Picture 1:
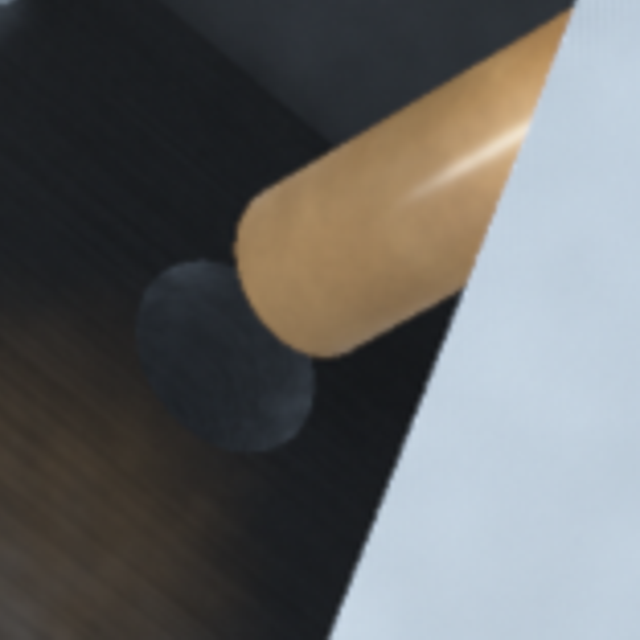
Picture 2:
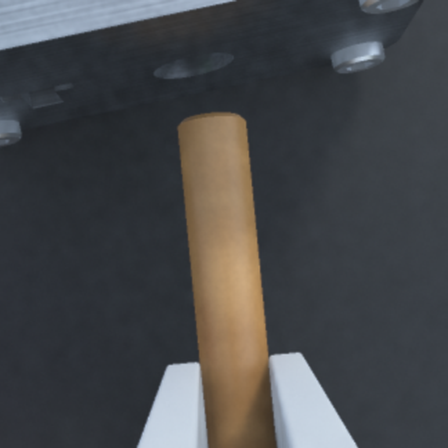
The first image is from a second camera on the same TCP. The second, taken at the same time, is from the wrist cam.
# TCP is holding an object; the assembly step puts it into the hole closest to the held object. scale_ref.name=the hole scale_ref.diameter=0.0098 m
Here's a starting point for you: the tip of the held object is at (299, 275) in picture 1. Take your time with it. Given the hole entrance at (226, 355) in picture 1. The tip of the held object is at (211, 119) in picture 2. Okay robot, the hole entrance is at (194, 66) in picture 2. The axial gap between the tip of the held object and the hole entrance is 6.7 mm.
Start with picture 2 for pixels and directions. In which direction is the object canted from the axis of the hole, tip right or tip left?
Right

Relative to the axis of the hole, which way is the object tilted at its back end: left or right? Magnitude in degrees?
Left, 7°

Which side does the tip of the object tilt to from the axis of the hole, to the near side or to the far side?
Far side

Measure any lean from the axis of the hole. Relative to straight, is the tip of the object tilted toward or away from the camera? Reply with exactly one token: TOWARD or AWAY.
AWAY

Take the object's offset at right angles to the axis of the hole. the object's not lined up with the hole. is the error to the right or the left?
to the right

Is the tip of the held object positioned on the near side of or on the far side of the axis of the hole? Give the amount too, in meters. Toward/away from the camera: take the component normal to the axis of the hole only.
Far side, 0.0003 m
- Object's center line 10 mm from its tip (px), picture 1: (445, 191)
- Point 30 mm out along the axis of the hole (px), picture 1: (627, 29)
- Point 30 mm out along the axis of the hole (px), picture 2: (246, 310)
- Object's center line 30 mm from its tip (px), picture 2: (234, 368)
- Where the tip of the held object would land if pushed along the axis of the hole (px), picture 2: (199, 65)
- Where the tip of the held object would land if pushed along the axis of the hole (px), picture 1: (217, 342)
